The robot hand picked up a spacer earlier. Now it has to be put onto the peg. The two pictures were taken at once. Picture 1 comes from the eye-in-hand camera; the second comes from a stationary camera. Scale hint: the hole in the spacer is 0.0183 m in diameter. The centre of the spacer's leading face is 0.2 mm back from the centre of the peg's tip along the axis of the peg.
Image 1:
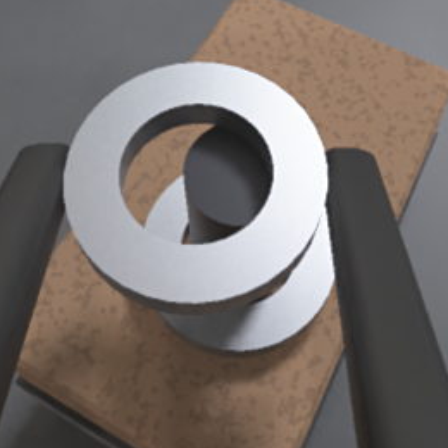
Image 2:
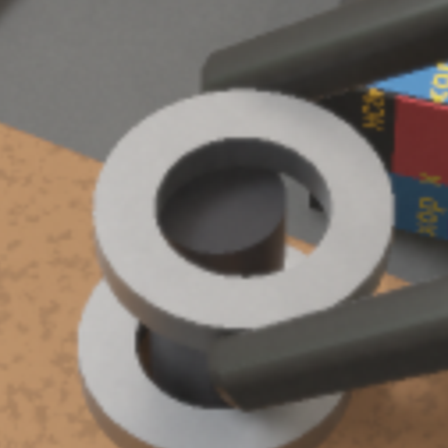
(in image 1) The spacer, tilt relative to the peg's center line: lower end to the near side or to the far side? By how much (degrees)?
0°

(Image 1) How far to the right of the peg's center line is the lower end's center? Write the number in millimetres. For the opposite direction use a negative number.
-5.4

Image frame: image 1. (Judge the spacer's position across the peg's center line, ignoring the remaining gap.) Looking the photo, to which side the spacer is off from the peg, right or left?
Left

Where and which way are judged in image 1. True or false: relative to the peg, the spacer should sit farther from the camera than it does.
True

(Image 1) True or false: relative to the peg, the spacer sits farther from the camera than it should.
False
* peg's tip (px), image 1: [241, 170]
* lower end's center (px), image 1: [198, 188]
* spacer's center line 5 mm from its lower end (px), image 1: [196, 170]
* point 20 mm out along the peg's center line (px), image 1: [243, 83]
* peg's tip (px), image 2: [216, 197]
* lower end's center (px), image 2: [243, 235]
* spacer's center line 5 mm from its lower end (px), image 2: [243, 206]
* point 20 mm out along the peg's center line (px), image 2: [216, 78]
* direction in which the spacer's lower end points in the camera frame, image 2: [0.03, 0.64, 0.77]
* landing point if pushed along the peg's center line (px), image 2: [243, 237]
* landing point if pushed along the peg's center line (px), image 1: [198, 189]

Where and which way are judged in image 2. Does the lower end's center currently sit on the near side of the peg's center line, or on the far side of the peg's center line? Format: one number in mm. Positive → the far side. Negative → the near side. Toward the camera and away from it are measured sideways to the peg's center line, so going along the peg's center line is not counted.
-5.2

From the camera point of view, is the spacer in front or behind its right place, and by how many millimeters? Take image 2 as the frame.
In front, 5.2 mm
